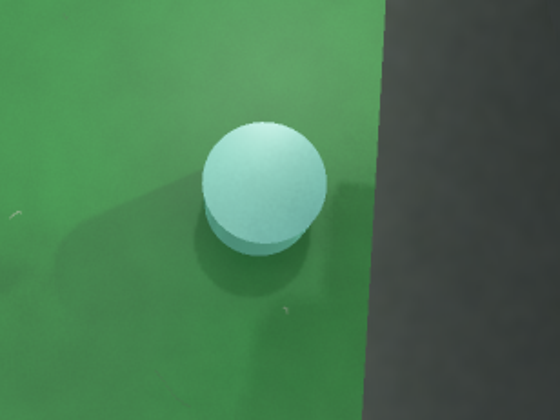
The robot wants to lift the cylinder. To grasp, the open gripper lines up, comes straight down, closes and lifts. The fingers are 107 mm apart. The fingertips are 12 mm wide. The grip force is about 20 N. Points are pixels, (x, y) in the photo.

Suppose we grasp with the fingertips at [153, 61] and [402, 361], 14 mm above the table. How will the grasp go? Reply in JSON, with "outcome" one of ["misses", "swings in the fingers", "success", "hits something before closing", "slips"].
{"outcome": "success"}
